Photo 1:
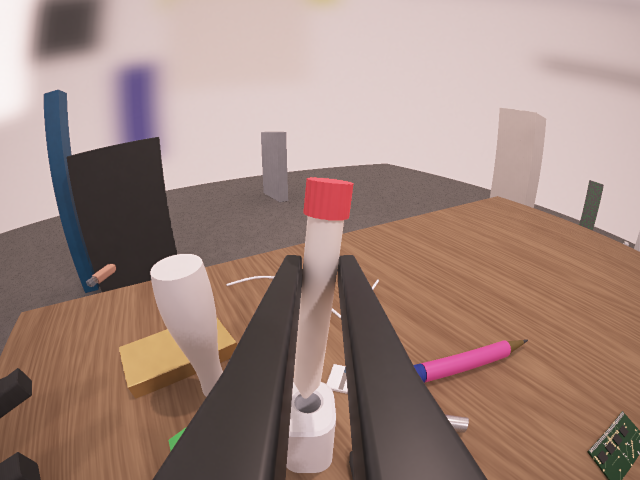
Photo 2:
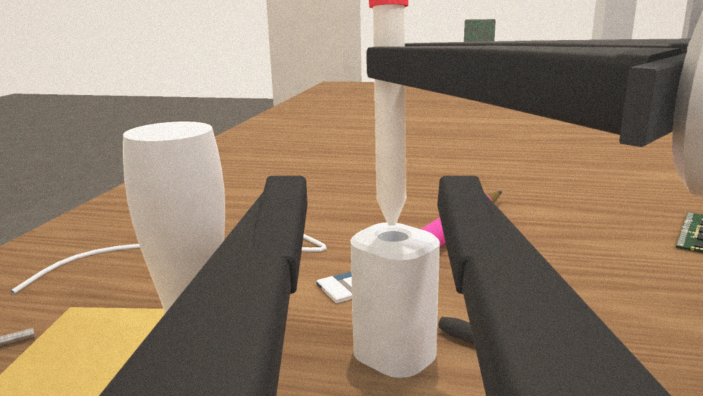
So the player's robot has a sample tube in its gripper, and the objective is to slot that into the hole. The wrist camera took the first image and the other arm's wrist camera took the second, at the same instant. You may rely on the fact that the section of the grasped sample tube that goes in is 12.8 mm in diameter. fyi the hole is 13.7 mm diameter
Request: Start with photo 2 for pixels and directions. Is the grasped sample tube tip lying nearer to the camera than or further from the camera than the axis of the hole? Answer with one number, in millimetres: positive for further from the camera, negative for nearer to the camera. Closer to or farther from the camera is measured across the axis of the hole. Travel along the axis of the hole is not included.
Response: -1
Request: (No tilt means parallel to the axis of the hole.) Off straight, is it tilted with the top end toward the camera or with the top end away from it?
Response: Top away
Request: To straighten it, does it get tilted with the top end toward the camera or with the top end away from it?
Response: Top toward
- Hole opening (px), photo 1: (307,401)
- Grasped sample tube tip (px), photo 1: (305,396)
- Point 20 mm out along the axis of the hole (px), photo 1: (306,377)
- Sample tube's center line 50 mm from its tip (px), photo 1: (314,314)
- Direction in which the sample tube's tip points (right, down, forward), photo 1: [-0.10, 0.95, 0.30]
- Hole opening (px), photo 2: (393,234)
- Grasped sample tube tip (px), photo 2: (391,225)
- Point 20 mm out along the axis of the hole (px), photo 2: (393,190)
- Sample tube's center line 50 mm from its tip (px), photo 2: (390,108)
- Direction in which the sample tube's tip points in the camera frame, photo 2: [0.03, 0.98, 0.19]
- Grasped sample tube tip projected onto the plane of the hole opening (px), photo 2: (391,234)
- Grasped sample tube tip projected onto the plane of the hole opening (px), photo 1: (305,401)
